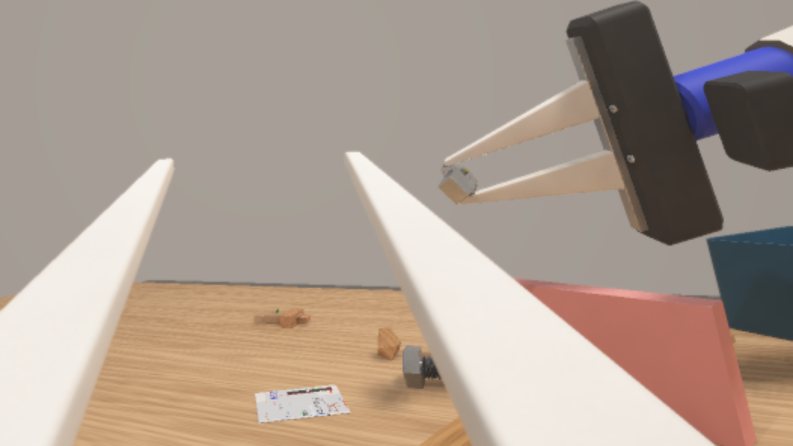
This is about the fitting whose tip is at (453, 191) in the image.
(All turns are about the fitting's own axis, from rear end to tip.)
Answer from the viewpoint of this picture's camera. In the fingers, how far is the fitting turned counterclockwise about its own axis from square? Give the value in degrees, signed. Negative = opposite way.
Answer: +29
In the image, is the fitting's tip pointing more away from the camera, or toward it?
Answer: Toward
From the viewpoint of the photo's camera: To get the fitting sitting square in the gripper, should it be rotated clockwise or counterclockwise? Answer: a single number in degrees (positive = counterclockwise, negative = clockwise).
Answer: -29
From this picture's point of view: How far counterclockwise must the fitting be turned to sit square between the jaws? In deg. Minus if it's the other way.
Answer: -29
